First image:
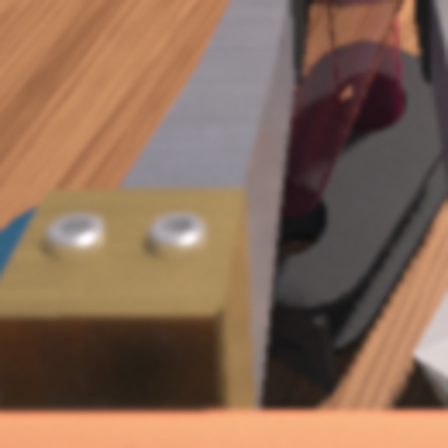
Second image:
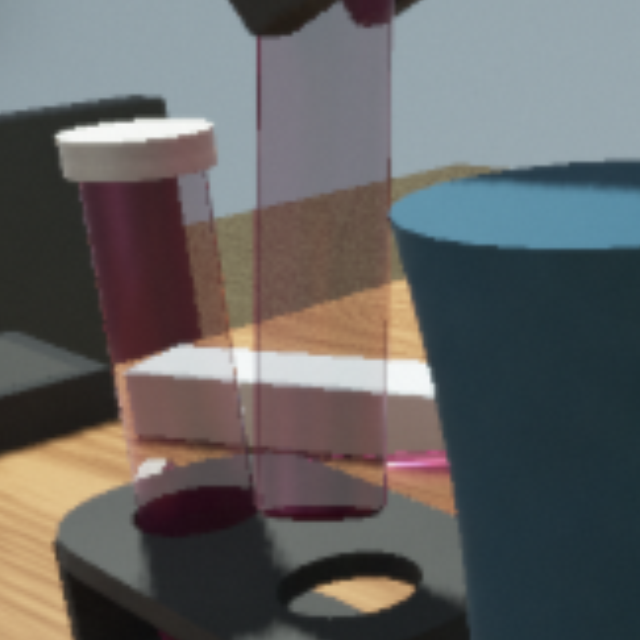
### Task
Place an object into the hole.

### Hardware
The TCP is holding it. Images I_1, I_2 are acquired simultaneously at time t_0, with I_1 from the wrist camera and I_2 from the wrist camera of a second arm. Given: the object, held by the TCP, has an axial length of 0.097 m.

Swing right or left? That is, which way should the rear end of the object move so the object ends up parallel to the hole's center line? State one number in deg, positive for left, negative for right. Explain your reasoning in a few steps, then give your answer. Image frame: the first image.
Lower end at (287, 185)
50 mm back along its center line: (335, 55)
If it were straight, that would be at (261, 50)
The difference has a component of 71.7 px right
At about 5.18 px/mm, that's 71.7 / 5.18 = 13.8 mm
Its rear end leans asin(13.8 / 50) = 16° that way, so its lower end points left
Answer: 16
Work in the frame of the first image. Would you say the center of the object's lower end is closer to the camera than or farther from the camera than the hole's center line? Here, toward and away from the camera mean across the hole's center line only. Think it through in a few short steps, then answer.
The first image: lower end at (287, 185), hole at (288, 218)
The second image: lower end at (321, 512), hole at (349, 582)
Let g be the gap along the axis, d the offset away from the first image's camera, and s the offset to the right in the first image
s ≈ 1.2 mm
In the first image it looks 7.0 mm out along the axis: 0.49 g + 0.87 d = 7.0
In the second image it looks 9.1 mm out along the axis: 0.9 g + 0.1 d + 0.42 s = 9.1
Solving: g = 9.2 mm, d = 2.8 mm
Answer: Farther
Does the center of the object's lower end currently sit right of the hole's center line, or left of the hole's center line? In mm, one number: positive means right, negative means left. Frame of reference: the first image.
1.2
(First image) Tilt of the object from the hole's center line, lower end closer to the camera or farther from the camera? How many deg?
Farther, 4°
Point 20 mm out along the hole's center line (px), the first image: (279, 172)
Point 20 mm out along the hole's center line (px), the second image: (331, 435)
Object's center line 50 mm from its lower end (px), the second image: (324, 107)
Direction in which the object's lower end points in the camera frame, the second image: [-0.03, 1.00, 0.08]
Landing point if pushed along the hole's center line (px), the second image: (329, 579)
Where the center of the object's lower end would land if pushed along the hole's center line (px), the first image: (291, 206)
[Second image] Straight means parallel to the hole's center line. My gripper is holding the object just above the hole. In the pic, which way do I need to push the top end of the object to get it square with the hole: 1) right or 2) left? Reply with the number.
2
